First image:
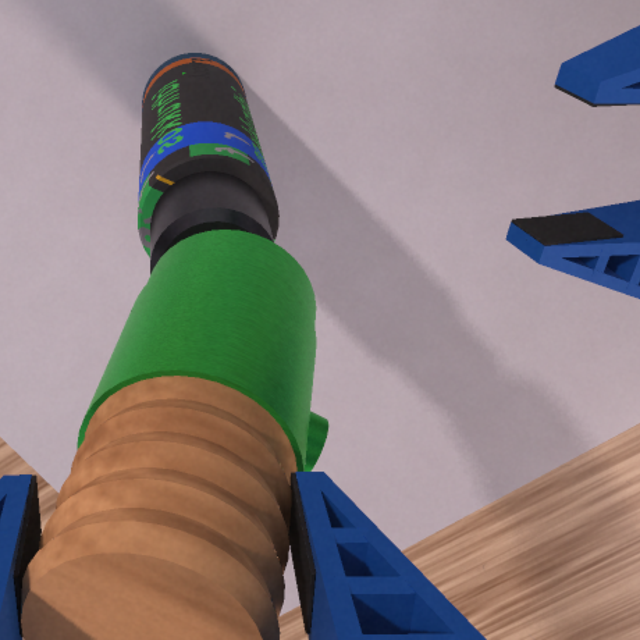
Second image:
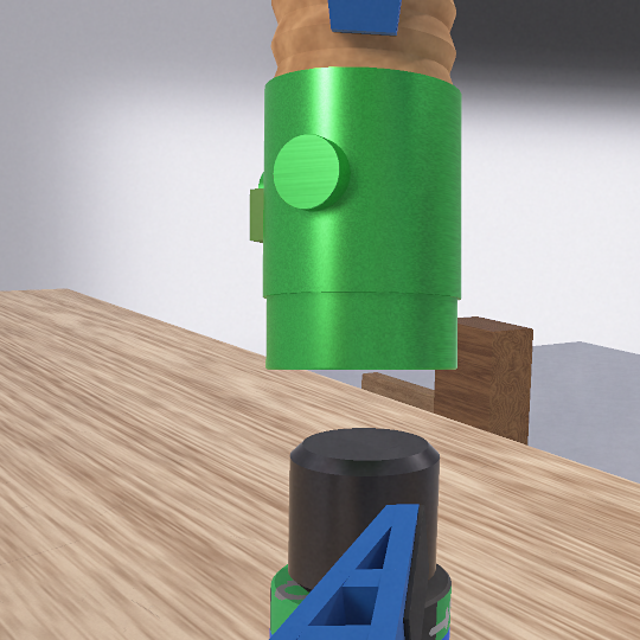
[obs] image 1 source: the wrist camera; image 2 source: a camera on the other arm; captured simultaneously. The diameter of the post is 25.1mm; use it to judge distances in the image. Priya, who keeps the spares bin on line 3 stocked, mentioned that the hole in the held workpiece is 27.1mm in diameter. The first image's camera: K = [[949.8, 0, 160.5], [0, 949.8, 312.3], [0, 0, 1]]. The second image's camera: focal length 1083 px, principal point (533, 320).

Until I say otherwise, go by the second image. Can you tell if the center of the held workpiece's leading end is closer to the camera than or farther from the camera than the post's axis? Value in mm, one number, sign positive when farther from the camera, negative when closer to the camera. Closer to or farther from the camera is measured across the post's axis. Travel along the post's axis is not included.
-2.1
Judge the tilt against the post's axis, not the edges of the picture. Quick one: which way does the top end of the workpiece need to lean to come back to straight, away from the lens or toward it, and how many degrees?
Toward the lens, 11.3°
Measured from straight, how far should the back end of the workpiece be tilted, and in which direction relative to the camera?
11.3°, toward the camera
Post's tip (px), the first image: (214, 271)
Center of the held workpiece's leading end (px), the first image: (229, 306)
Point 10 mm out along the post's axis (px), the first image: (217, 295)
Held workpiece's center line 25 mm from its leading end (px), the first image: (209, 383)
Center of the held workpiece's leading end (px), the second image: (362, 369)
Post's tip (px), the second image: (366, 443)
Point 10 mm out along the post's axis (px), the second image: (367, 385)
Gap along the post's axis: 13.1 mm
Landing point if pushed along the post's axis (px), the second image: (360, 446)
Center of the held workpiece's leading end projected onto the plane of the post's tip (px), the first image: (225, 275)
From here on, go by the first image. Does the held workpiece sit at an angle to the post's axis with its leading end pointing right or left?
Right
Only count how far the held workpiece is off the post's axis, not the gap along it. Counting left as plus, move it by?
2.0 mm
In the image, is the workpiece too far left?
No
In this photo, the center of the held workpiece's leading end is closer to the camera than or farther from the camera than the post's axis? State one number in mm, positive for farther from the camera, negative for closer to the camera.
1.1
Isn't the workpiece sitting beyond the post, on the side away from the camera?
Yes
